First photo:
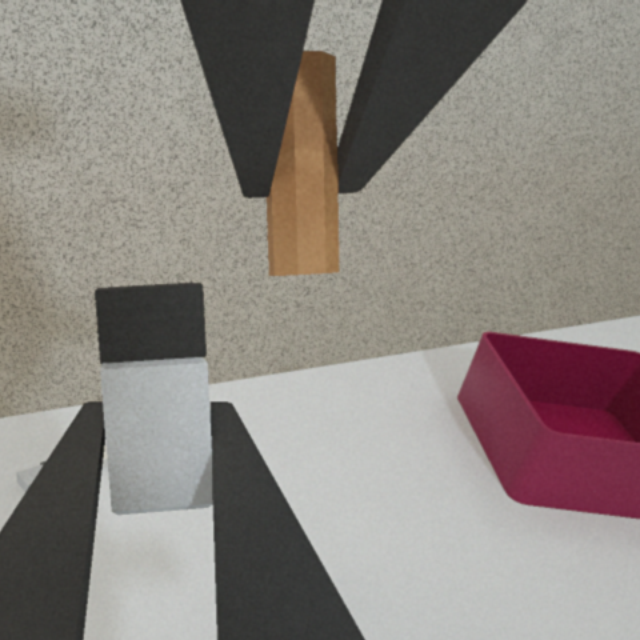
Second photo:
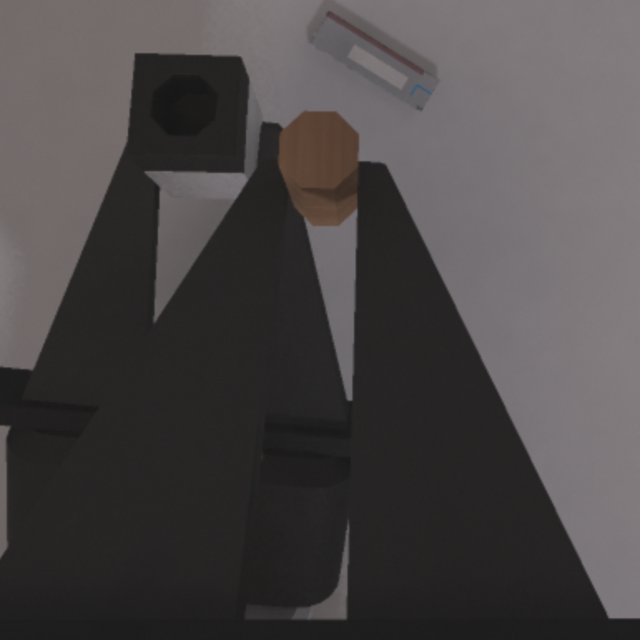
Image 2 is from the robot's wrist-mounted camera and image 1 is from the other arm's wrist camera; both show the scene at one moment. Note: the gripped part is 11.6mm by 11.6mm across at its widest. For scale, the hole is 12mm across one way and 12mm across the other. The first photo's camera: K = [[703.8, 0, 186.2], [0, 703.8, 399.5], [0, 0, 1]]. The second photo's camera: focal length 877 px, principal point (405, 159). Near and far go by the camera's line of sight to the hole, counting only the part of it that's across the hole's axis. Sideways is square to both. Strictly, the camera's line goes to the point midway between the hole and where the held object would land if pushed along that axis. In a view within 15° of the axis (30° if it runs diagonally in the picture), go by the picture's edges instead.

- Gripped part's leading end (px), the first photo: (303, 274)
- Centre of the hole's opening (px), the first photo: (147, 285)
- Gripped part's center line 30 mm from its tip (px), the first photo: (299, 96)
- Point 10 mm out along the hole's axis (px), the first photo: (144, 233)
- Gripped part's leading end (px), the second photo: (326, 195)
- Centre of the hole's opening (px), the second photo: (184, 104)
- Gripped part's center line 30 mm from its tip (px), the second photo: (320, 158)
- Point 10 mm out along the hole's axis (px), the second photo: (173, 88)
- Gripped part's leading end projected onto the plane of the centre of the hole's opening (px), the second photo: (326, 195)
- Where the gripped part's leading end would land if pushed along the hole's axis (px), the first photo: (303, 277)
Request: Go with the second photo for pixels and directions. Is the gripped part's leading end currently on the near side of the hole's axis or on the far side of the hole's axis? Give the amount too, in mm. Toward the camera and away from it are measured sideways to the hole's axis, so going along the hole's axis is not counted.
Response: Near side, 27.4 mm
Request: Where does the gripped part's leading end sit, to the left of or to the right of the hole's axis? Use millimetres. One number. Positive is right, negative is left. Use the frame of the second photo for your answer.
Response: +16.9
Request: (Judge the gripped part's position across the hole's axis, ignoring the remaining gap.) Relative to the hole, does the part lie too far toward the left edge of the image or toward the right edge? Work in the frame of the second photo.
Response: It lies too far toward the right edge.
